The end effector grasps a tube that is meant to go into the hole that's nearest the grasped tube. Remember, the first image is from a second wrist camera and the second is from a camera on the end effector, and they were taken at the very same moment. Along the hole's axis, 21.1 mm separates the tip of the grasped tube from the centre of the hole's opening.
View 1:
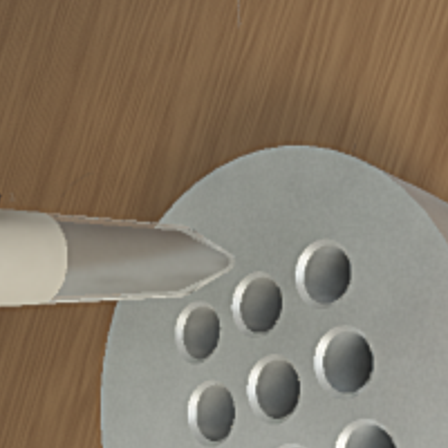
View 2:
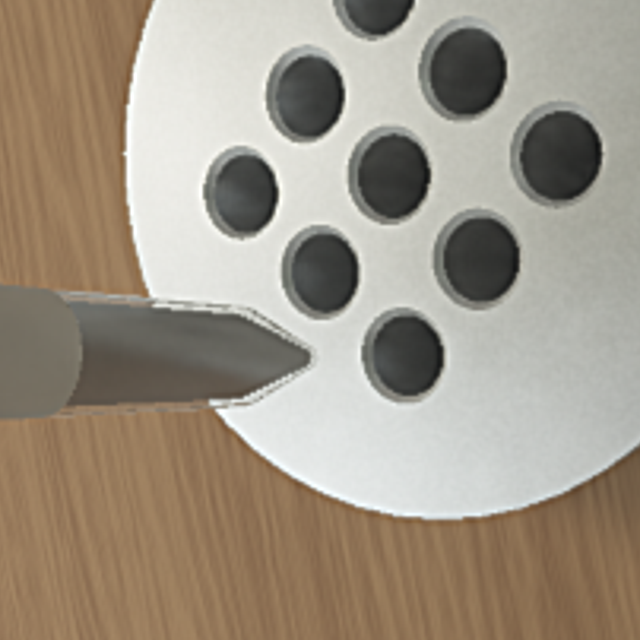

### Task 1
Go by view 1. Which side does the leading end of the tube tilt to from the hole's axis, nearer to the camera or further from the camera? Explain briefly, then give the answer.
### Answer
Leading end at [228, 261]
30 mm back along its center line: [23, 257]
If it were straight, that would be at [16, 227]
The difference has a component of 10.5 px nearer to the camera
At about 4.92 px/mm, that's 10.5 / 4.92 = 2.1 mm
Its rear end leans asin(2.1 / 30) = 4° that way, so its leading end points further from the camera
Answer: Further

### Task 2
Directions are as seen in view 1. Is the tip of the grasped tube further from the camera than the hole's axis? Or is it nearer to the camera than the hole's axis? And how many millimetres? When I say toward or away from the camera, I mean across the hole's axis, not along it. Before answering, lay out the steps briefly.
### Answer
View 1: leading end at [228, 261], hole at [323, 273]
View 2: leading end at [309, 357], hole at [403, 356]
Let g be the gap along the axis, d the offset away from view 1's camera, and s the offset downward in view 1
s ≈ 0.6 mm
In view 1 it looks 14.9 mm out along the axis: 0.64 g + 0.77 d = 14.9
In view 2 it looks 10.2 mm out along the axis: 0.55 g - 0.81 d + 0.2 s = 10.2
Solving: g = 21.1 mm, d = 1.9 mm
Answer: 1.9 mm further

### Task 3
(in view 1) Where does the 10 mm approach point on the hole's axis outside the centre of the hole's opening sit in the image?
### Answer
[286, 267]

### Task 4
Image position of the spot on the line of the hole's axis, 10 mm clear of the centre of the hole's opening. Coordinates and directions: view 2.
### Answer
[359, 361]

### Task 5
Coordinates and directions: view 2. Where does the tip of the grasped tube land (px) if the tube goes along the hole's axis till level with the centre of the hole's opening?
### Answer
[412, 348]

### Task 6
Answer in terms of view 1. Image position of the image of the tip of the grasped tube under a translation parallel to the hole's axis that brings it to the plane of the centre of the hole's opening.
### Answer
[315, 275]

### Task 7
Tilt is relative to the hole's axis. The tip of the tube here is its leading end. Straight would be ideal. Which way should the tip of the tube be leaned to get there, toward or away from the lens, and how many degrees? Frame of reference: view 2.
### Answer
Away from the lens, 5°

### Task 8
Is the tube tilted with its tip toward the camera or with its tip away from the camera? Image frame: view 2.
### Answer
It's tilted 5° with its tip toward the camera.
